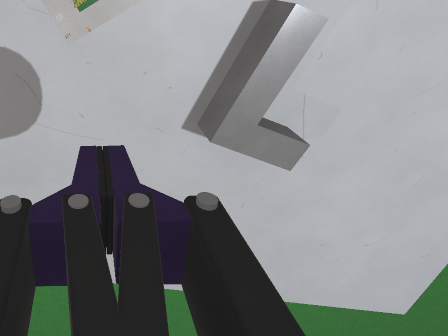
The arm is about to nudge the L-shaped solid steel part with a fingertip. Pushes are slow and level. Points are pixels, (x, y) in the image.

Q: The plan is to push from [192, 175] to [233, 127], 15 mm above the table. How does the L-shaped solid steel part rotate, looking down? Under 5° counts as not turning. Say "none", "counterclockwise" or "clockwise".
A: none
